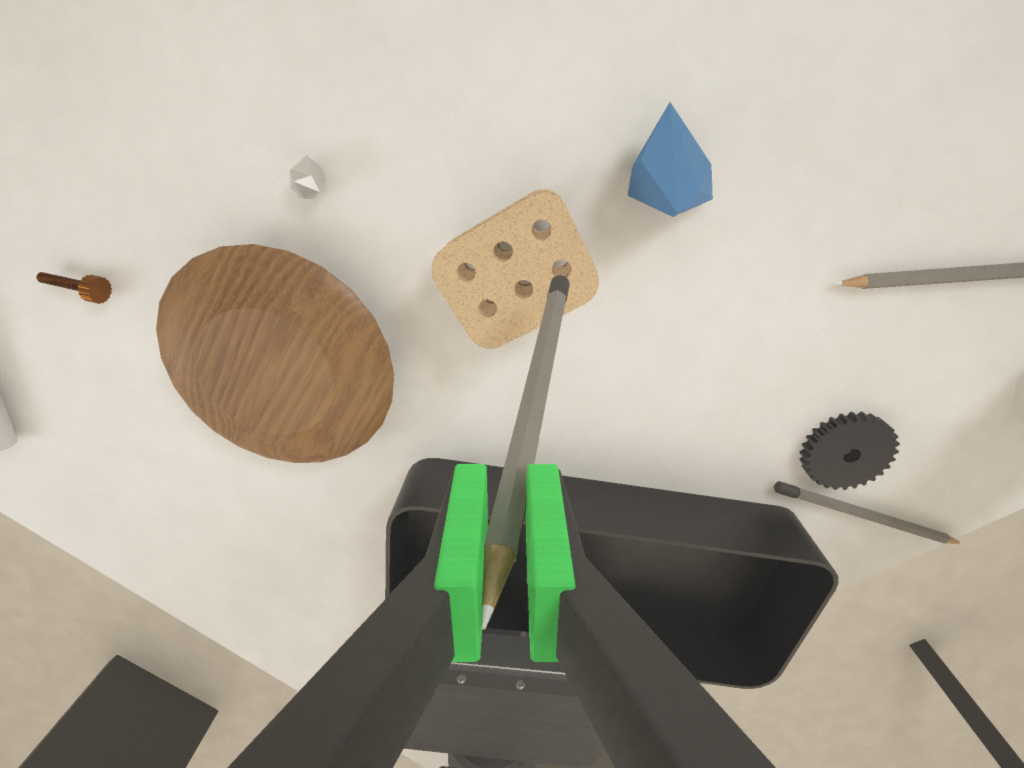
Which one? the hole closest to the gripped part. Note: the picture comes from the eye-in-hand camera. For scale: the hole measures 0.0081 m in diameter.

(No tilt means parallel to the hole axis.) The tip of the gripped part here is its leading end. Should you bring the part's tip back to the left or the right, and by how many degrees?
The left, 7°
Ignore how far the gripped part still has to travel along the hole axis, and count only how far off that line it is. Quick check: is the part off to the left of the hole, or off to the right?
It's off to the left.
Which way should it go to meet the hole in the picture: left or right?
Right
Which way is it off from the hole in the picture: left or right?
Left
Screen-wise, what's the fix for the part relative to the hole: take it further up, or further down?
Take it further up on the screen.
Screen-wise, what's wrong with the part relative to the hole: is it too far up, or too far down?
It's too far down on the screen.
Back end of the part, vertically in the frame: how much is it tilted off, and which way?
13°, down
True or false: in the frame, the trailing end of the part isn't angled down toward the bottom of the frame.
False
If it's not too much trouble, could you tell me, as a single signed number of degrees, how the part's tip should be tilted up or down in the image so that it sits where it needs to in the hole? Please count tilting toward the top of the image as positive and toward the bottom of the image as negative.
-13°
